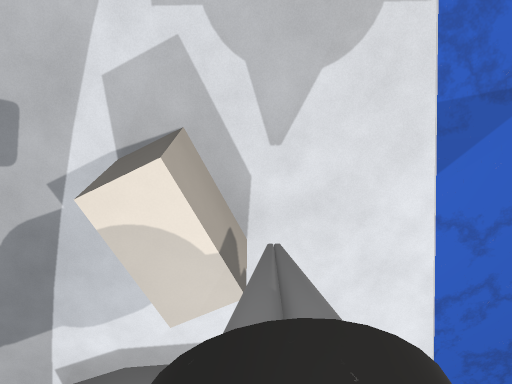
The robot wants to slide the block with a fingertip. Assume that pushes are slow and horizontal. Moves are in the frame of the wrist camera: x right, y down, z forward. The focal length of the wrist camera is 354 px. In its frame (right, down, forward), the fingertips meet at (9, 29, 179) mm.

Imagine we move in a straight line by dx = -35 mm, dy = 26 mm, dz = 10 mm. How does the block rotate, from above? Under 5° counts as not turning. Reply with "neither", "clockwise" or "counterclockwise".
clockwise
